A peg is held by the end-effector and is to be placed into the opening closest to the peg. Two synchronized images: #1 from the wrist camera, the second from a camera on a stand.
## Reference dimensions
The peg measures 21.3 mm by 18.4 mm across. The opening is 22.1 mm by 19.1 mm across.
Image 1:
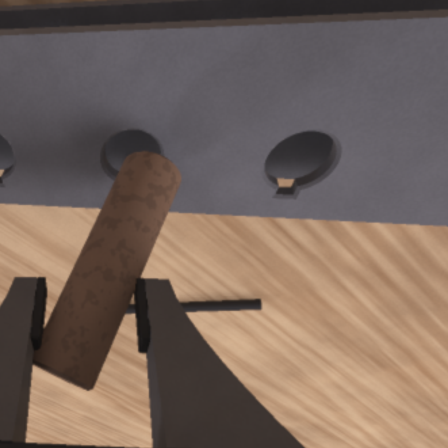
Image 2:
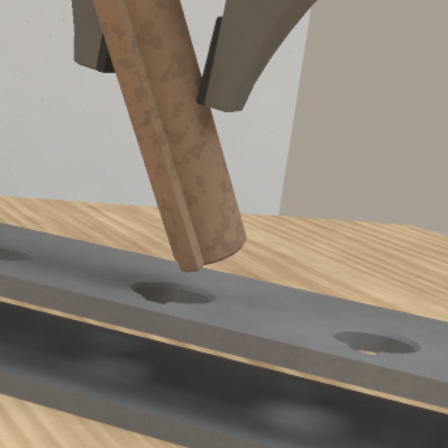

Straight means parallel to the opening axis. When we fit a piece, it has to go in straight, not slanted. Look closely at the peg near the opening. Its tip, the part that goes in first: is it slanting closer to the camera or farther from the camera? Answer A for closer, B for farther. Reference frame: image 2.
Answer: B
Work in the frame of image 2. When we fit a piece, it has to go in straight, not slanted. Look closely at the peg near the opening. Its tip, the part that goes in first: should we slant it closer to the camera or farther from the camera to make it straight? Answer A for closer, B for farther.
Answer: A
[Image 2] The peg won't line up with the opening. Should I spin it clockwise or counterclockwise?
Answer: Spin it 2° counterclockwise.
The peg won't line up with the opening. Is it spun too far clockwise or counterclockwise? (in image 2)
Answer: It's spun 2° too far clockwise.
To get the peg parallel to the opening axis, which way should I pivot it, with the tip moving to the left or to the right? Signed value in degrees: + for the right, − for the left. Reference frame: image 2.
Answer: -23
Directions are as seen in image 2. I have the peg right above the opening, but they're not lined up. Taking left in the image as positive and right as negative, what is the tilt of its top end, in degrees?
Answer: 23°
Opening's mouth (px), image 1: (131, 158)
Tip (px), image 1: (152, 170)
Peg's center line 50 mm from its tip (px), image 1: (86, 317)
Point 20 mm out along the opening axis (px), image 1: (126, 194)
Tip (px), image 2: (211, 250)
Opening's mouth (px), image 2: (173, 292)
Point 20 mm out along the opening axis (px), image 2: (184, 212)
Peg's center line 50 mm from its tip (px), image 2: (151, 50)
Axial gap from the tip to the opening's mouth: 12 mm
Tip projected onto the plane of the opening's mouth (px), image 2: (204, 296)
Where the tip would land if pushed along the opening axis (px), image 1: (154, 150)
